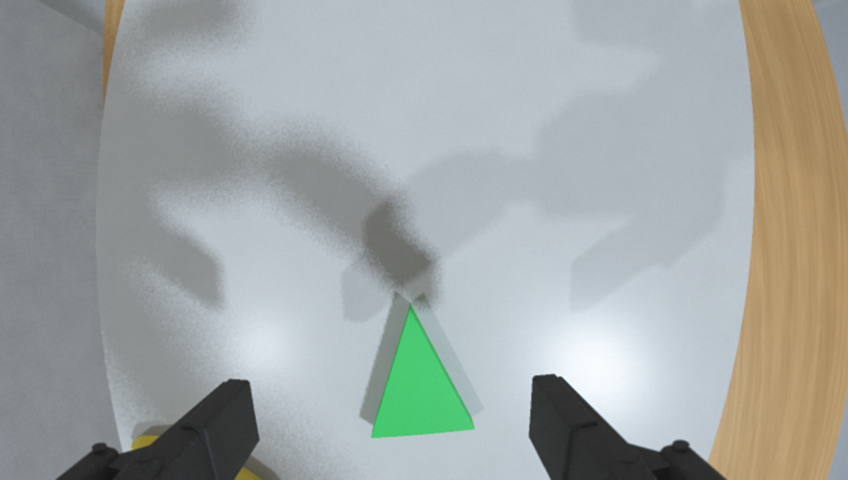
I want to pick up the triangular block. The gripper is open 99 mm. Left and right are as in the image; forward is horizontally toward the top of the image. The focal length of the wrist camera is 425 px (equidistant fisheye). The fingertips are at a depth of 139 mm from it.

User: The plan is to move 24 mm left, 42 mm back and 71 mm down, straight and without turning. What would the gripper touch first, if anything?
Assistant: The triangular block

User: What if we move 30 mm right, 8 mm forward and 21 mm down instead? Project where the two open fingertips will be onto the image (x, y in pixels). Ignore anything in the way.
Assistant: [342, 373] and [586, 361]

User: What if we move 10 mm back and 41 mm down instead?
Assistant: [287, 391] and [504, 387]

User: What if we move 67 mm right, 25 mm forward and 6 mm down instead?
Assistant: [441, 347] and [685, 325]

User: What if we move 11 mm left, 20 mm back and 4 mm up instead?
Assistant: [232, 457] and [497, 461]
